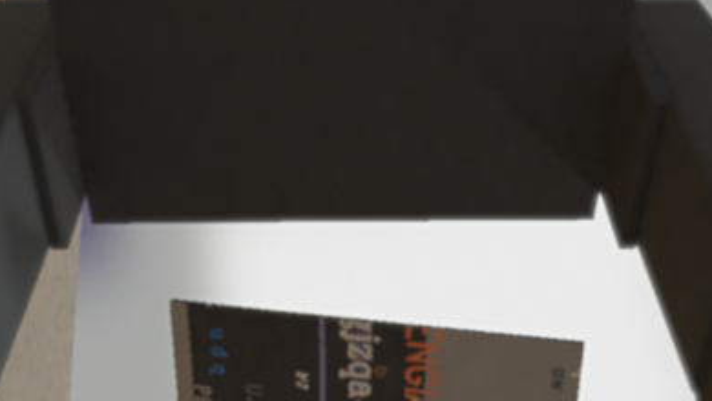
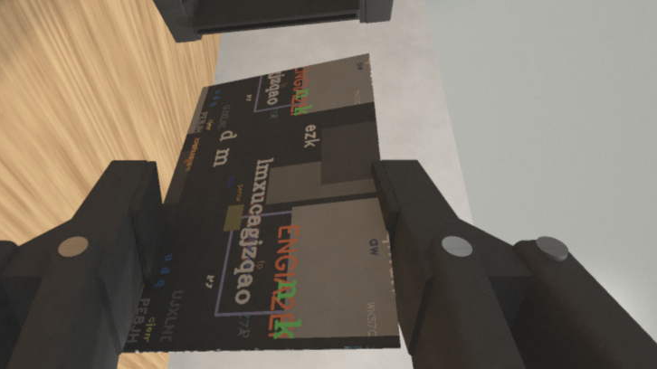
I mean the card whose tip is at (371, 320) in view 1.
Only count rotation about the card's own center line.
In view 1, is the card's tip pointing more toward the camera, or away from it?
Toward
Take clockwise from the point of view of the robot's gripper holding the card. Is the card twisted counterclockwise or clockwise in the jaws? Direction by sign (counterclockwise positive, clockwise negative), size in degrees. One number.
18
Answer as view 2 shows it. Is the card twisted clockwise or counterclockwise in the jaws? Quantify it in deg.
18 deg counterclockwise
